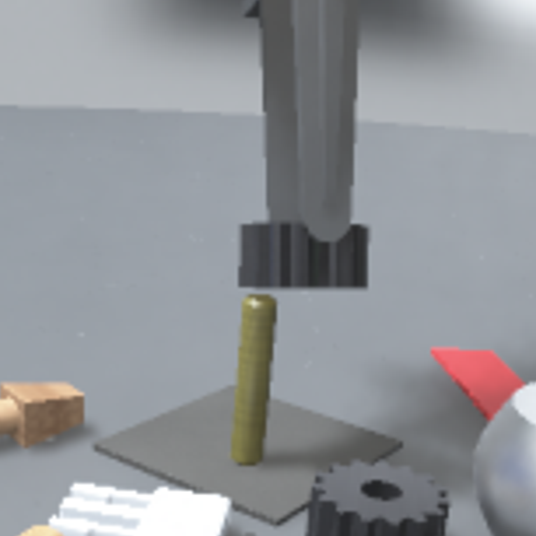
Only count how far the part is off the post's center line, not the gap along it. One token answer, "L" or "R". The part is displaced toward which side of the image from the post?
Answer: R

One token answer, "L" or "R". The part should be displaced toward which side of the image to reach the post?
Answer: L

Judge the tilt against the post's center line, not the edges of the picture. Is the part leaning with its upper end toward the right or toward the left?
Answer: Its upper end is leaning toward the left.

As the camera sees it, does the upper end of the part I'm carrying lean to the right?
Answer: No

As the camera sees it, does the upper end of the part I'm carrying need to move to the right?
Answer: Yes

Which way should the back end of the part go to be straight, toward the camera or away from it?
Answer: Toward the camera, by 14.1°.

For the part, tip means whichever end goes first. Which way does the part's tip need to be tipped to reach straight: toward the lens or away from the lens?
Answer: Away from the lens, by 14.1°.
